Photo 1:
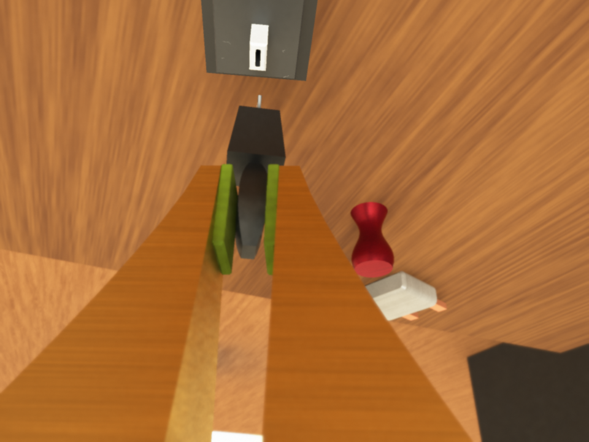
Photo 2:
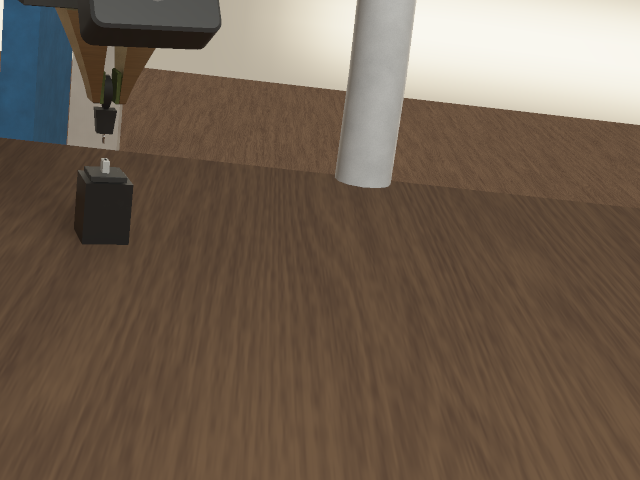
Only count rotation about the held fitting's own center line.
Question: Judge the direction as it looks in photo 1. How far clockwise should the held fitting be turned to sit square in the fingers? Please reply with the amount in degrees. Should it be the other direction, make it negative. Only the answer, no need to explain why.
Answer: -9
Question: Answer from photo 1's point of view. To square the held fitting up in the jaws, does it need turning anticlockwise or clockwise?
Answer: anticlockwise
